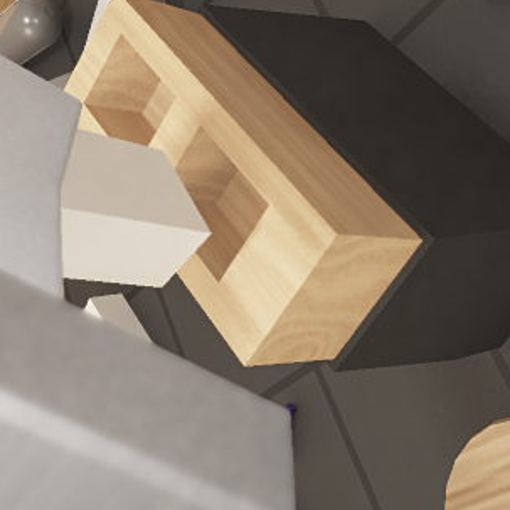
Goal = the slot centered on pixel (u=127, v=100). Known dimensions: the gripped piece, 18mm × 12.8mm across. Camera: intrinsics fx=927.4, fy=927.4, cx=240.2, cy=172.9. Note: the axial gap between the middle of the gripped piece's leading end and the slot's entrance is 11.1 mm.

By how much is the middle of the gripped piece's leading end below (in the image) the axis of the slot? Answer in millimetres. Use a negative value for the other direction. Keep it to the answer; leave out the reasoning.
19
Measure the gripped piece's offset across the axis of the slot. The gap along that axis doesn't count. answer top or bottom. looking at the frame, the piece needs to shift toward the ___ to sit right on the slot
top
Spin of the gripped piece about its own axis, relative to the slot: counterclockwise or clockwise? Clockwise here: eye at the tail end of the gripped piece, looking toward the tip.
clockwise
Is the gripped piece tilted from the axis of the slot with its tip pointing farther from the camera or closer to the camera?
farther
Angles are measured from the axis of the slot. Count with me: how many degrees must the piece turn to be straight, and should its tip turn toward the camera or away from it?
2 degrees, toward the camera.
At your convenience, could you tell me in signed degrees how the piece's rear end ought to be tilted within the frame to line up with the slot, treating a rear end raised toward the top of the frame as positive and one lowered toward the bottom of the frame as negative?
-4°
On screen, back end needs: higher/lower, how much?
Lower, 4°
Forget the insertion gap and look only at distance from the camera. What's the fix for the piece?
Move it away from the camera.
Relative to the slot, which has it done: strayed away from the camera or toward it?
toward
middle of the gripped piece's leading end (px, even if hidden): [166, 218]
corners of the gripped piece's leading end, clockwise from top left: [166, 159], [209, 233], [167, 279], [128, 204]
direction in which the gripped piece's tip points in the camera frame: [0.65, 0.16, 0.74]
